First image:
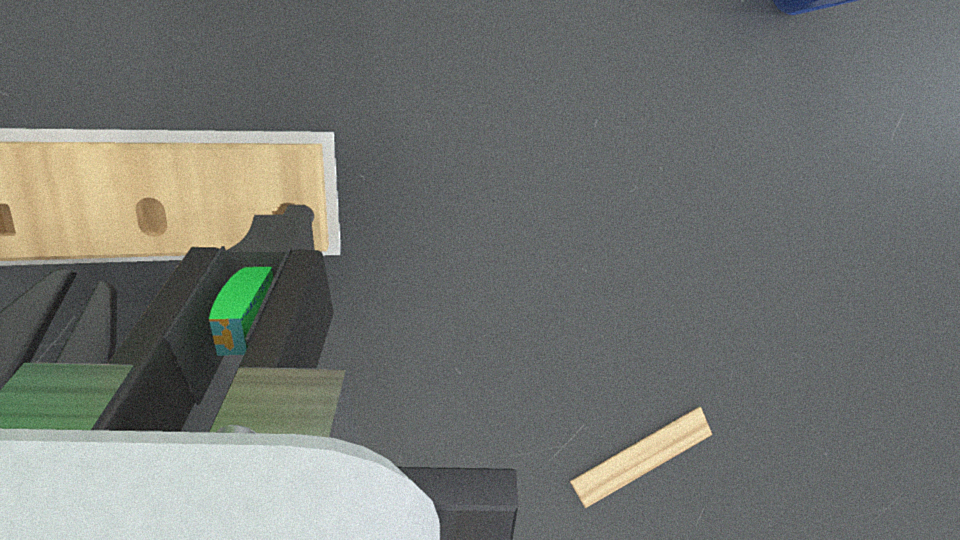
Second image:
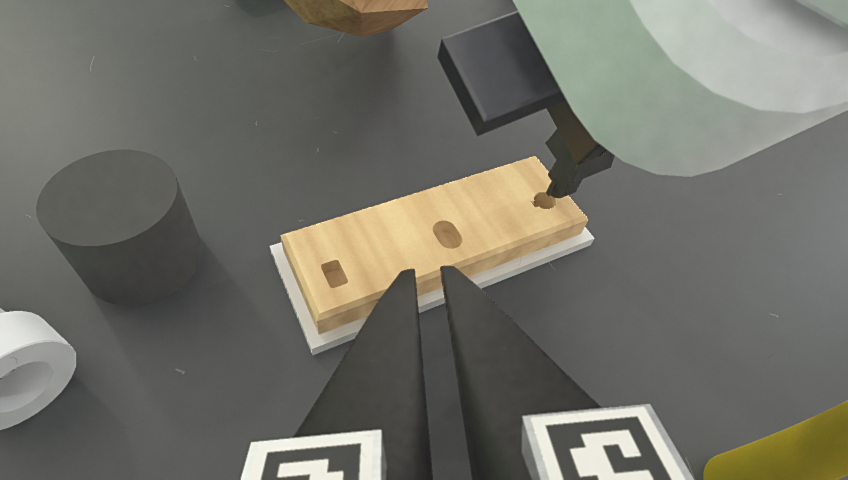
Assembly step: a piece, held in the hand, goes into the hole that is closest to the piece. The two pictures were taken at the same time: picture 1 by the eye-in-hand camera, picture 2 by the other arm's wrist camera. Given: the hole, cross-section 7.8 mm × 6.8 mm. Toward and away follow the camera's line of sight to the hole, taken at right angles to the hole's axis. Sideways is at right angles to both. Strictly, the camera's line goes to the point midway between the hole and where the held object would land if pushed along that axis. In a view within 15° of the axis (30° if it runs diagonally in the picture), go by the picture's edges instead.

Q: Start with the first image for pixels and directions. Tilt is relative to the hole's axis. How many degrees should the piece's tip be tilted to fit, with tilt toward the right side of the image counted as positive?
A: -6°

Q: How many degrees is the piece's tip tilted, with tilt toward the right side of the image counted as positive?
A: 6°

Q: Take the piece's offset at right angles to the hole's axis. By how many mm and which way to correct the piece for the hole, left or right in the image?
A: 4.3 mm left

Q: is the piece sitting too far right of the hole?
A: yes

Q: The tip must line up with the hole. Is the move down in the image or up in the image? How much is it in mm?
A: down, 0.4 mm

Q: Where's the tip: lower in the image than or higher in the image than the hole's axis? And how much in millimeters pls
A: higher, 0.4 mm

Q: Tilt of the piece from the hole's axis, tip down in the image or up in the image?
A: up

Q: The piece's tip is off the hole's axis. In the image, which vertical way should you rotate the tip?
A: Down
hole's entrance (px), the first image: [288, 214]
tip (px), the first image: [303, 214]
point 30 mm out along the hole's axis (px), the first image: [268, 239]
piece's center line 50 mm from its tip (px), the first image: [247, 307]
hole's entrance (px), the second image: [544, 200]
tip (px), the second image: [557, 190]
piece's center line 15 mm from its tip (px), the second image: [572, 163]
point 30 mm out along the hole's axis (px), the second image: [574, 126]
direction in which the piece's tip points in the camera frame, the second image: [-0.08, 0.43, 0.90]
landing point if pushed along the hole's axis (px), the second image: [555, 195]
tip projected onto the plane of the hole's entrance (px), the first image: [304, 213]
